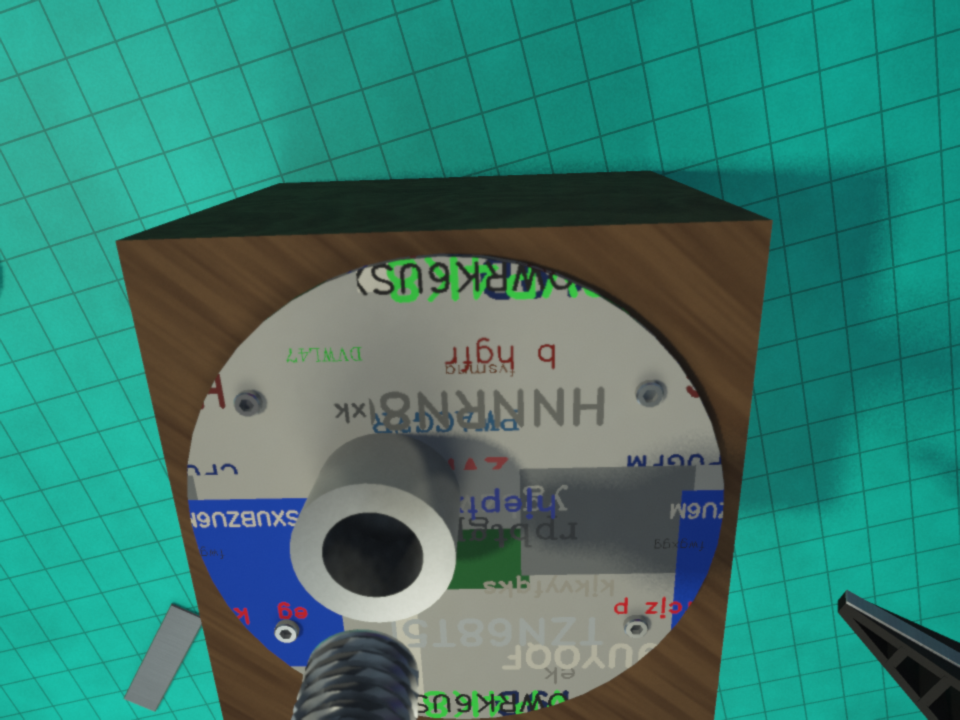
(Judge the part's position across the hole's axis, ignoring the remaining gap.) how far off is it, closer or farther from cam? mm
farther, 2 mm
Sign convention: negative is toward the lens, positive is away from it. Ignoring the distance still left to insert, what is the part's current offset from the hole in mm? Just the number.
2
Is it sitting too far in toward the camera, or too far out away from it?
Too far out away from it
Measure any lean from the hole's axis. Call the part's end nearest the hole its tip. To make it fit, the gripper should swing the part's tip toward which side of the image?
Right
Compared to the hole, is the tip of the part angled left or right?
Left.
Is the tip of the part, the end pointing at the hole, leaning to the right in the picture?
No
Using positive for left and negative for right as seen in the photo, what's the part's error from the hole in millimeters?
-3 mm
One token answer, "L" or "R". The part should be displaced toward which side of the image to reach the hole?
L
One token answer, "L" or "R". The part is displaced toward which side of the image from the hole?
R
